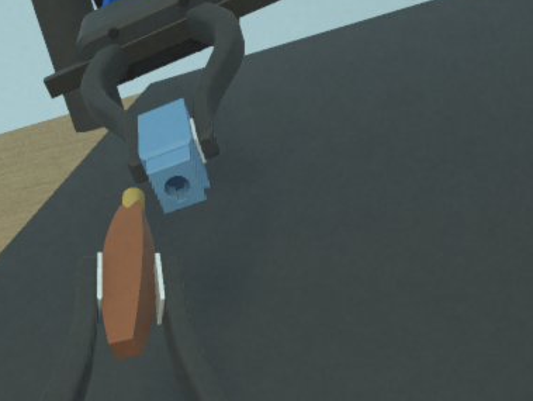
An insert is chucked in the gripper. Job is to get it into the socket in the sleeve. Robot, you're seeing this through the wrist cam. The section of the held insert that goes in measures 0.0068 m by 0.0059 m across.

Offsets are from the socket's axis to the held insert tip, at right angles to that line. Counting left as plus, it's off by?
11.7 mm

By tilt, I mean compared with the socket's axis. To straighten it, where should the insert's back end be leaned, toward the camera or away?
It should be leaned toward the camera.

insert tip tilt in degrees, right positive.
3

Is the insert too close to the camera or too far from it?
Too far

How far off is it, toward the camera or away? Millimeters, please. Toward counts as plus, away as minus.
-1.2 mm

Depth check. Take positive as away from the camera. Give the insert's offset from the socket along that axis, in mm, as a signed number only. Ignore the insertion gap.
+1.2
